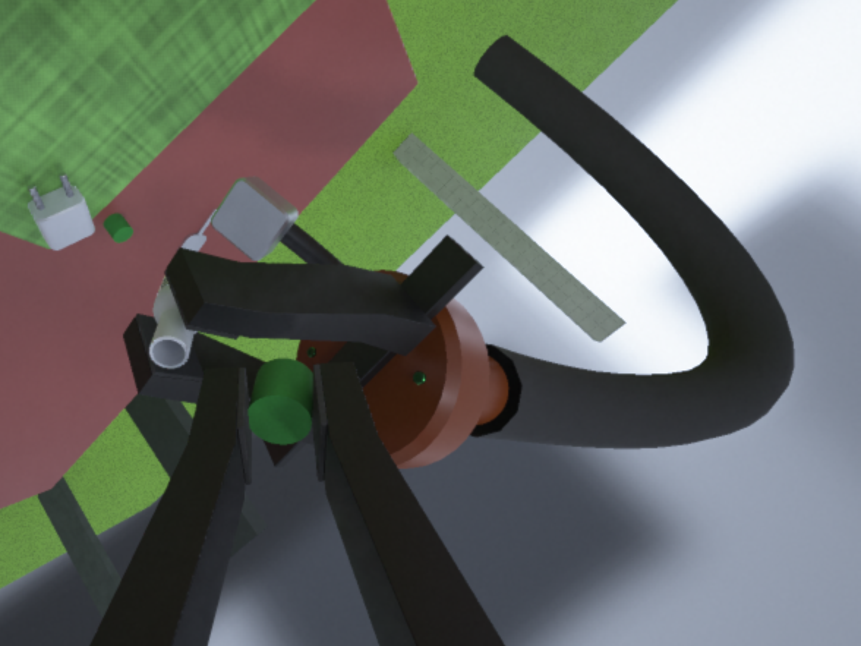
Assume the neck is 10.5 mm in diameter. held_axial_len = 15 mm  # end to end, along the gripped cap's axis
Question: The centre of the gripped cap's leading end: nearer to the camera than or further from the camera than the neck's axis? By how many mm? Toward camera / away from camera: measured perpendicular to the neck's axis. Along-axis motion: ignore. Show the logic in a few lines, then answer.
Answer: Leading end at (285, 381), neck at (168, 353)
Gap along the axis ≈ 1.3 mm
Pushed straight on, it lands at (285, 378)
Its miss has a component of 13.8 px further from the camera
Scale that way ≈ 2.96 px/mm
Offset = 13.8 / 2.96 = 4.7 mm
So: Further, 4.7 mm
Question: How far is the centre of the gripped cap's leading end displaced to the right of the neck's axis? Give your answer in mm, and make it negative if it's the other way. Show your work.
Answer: Leading end at (285, 381), neck at (168, 353)
Gap along the axis ≈ 1.3 mm
Pushed straight on, it lands at (285, 378)
Its miss has a component of 118.7 px to the right
Scale that way ≈ 3.7 px/mm
Offset = 118.7 / 3.7 = 32.1 mm
So: +32.1
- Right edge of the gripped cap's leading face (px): (314, 386)
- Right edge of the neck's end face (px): (188, 355)
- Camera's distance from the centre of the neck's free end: 12.9 cm
